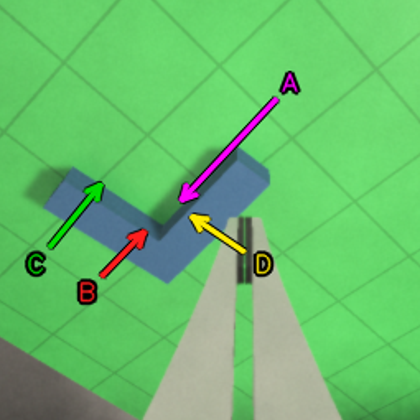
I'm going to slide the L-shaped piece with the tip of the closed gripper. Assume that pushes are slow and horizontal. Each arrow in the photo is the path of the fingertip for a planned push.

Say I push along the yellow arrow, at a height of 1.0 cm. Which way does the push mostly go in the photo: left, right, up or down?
left

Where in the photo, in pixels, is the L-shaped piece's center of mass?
[162, 218]

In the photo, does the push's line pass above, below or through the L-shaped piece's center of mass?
Above it

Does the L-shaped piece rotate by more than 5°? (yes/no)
yes
